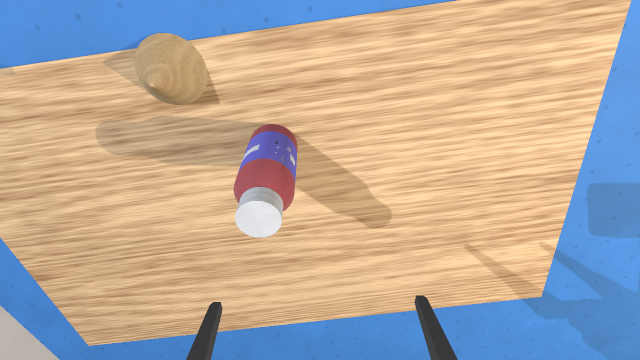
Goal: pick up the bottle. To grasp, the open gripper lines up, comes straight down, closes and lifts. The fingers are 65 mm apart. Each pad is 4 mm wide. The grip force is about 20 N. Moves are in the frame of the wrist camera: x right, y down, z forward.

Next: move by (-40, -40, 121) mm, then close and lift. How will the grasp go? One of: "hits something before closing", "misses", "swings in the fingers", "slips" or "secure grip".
secure grip

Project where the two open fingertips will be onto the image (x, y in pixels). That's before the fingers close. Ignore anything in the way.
(213, 182) and (308, 180)

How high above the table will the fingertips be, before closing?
65 mm

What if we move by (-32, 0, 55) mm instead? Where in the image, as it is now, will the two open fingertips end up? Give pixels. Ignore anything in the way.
(189, 264) and (320, 260)

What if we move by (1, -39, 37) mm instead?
(248, 185) and (394, 181)

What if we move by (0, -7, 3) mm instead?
(223, 282) and (412, 276)

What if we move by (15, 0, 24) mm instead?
(276, 283) and (437, 278)
